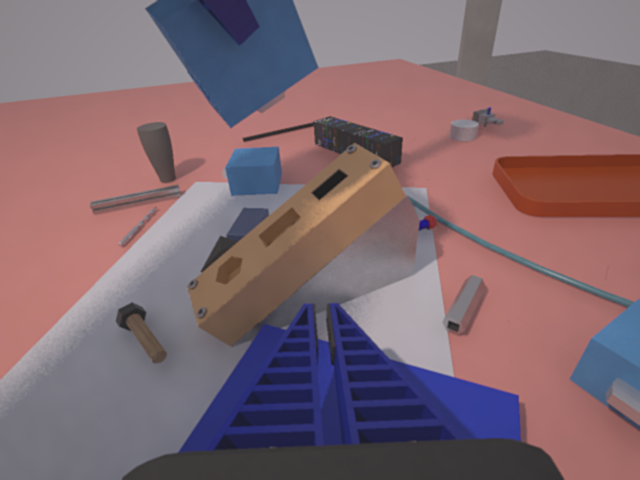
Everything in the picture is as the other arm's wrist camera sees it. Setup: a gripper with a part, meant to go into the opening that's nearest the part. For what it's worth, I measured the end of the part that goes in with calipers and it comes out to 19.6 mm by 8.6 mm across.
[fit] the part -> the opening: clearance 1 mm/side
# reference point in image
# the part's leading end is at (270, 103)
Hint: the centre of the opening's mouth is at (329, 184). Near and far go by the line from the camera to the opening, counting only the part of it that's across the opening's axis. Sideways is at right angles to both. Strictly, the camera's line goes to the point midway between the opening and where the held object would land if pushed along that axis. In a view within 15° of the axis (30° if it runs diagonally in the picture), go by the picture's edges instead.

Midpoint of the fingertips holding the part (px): (237, 36)
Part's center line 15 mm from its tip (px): (257, 77)
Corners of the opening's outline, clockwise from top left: (311, 192), (338, 169), (347, 175), (319, 199)
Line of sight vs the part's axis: 62°
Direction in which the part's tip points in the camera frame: [0.34, 0.57, 0.75]
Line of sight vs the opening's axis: 55°
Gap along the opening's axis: 0.0566 m
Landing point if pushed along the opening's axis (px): (322, 178)
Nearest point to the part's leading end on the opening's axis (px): (276, 107)
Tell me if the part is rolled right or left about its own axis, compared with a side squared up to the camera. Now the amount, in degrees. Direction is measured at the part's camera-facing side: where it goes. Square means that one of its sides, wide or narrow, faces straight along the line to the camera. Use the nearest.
11° right
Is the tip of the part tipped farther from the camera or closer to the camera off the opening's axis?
Farther
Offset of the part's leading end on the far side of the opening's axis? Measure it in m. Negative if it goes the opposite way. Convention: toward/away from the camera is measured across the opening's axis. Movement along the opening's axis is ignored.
0.0094
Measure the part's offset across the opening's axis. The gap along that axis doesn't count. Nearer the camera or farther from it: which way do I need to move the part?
Nearer the camera.
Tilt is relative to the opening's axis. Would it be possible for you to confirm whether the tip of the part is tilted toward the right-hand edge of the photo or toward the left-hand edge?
It is tilted toward the left-hand edge.
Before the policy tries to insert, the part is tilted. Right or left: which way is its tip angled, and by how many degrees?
Left, 6 degrees
